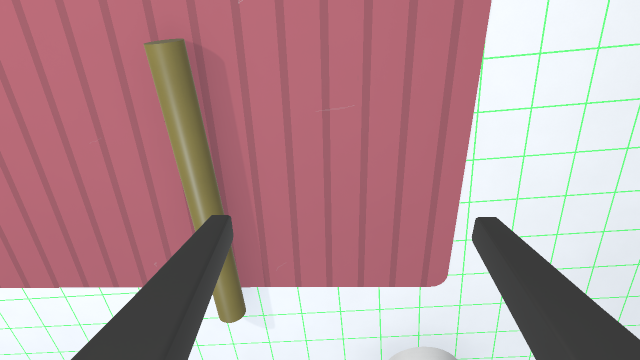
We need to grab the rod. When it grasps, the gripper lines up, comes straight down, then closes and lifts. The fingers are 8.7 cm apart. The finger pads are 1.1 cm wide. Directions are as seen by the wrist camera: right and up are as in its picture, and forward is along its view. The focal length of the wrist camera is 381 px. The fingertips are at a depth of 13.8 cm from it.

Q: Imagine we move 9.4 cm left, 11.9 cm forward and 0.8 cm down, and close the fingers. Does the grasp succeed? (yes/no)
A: no

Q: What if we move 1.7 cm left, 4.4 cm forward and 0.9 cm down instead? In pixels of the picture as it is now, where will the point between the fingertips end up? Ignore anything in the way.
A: (307, 235)
